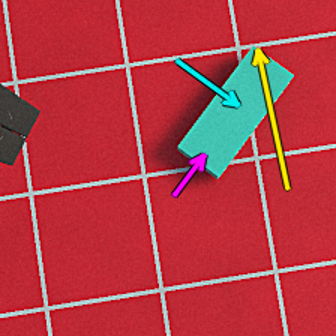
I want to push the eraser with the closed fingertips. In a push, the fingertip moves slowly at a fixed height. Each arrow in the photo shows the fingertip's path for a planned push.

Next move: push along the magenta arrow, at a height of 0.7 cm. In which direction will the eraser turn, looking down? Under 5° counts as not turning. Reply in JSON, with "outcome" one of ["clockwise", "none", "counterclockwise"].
{"outcome": "none"}

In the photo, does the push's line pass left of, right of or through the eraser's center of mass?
Through it

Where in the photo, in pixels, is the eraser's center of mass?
(235, 113)

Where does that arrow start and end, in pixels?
From (174, 194) to (203, 156)
